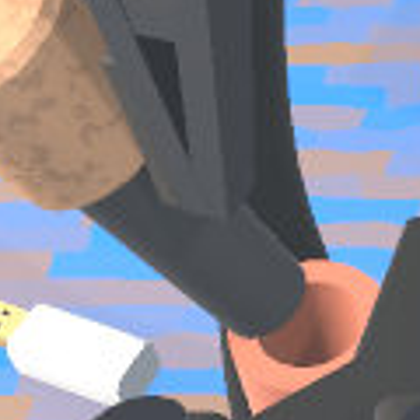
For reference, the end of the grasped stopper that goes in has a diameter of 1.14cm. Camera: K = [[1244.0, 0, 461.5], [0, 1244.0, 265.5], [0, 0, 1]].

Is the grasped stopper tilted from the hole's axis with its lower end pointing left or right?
right
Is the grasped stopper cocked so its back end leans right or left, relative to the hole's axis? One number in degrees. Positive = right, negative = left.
-21
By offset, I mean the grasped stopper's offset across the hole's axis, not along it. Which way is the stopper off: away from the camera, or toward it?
away
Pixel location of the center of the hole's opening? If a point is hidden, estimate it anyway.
[309, 323]
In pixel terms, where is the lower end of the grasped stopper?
[264, 296]
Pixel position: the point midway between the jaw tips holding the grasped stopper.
[99, 167]
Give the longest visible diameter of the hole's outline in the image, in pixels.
108 px
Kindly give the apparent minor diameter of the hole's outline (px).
83 px
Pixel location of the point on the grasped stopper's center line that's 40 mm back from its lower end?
[13, 62]
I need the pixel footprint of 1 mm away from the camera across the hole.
7.2
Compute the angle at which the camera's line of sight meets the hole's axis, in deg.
38 degrees
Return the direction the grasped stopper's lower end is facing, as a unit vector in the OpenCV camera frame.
[0.40, 0.50, 0.77]
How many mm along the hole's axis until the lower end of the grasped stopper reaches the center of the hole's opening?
3 mm
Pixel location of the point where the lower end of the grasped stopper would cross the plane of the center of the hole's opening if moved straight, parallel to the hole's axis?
[269, 314]
